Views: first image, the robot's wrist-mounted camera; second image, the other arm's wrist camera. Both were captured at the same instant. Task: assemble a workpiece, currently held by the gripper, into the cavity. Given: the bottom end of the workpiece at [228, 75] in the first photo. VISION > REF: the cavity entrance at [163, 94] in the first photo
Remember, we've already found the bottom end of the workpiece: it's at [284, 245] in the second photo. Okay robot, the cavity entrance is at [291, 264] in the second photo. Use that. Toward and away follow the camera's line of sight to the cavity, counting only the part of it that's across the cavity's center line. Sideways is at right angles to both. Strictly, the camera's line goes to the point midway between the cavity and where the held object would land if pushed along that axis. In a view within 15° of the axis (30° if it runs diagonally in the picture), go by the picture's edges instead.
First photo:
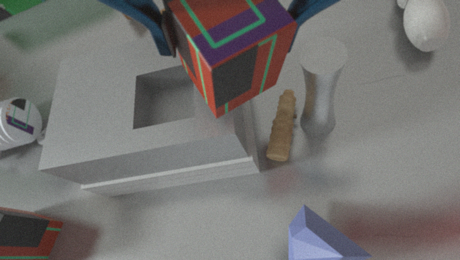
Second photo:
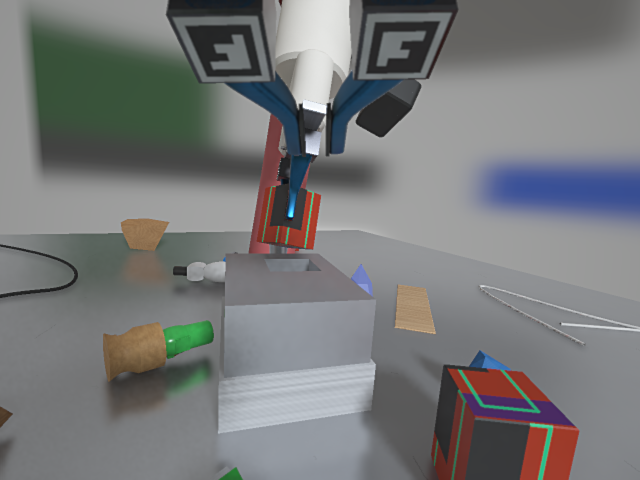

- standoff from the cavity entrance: 5.9 mm
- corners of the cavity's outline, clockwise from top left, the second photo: [264, 259], [309, 258], [321, 270], [270, 271]

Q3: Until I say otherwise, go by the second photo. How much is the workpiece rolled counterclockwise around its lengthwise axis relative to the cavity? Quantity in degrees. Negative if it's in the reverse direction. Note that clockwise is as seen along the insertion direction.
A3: +25.4

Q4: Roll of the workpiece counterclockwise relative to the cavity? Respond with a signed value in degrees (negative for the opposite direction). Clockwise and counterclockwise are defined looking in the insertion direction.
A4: +25.4
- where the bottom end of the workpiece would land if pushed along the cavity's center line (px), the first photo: [231, 82]
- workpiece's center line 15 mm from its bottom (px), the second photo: [287, 226]

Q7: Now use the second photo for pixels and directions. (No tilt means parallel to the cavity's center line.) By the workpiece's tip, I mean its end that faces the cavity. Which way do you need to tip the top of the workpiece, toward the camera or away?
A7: toward
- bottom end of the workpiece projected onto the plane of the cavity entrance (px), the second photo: [284, 253]
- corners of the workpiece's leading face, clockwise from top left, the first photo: [183, 65], [238, 35], [274, 84], [217, 117]
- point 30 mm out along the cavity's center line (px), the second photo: [293, 220]

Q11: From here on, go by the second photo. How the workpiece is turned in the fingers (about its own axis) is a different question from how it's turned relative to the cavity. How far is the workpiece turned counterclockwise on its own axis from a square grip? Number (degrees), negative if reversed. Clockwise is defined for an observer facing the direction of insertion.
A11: +30.3

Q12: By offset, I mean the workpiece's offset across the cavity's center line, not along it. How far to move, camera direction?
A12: 35.5 mm toward the camera.

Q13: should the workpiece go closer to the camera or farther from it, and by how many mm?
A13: closer to the camera, 35.5 mm
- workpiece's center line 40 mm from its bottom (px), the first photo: [228, 18]

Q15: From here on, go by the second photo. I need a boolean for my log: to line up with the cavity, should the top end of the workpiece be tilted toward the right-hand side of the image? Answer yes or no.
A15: no

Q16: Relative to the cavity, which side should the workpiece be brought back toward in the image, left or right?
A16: Right

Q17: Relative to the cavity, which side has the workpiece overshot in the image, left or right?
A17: Left
